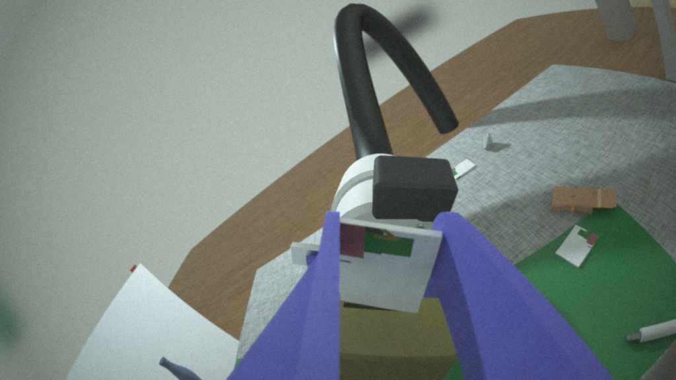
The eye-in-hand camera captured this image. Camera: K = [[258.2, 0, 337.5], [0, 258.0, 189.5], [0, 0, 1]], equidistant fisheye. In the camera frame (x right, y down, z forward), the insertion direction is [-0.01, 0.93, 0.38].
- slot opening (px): (378, 307)
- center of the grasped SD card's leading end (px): (379, 304)
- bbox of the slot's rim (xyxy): [343, 302, 414, 311]
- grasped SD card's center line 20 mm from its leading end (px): (385, 262)
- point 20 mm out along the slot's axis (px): (386, 262)
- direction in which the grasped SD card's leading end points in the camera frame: [0.03, 0.85, 0.53]
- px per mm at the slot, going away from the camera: 2.1
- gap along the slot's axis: 7 mm
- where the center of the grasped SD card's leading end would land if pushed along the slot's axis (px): (376, 319)
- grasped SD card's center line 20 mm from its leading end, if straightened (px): (387, 253)

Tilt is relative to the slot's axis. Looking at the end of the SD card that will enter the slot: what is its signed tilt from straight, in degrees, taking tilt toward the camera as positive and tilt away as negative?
-10°

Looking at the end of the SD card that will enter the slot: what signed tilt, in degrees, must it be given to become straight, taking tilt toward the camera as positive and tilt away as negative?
10°

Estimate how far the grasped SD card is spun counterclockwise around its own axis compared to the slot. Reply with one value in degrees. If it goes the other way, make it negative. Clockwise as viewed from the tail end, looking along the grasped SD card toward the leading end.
-8

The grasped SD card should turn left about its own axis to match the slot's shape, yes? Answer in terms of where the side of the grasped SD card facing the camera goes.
no

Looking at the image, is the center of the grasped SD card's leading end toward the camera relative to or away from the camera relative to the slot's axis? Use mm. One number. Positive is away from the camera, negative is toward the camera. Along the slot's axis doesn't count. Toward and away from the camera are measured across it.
-6

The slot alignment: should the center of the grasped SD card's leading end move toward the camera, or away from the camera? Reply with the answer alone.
away

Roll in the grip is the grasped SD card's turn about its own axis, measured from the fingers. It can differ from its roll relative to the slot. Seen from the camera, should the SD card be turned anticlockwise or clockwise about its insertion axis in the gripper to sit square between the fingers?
Anticlockwise

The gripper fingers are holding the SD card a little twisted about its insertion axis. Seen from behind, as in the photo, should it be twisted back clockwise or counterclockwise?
Counterclockwise
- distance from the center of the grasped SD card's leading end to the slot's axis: 6 mm
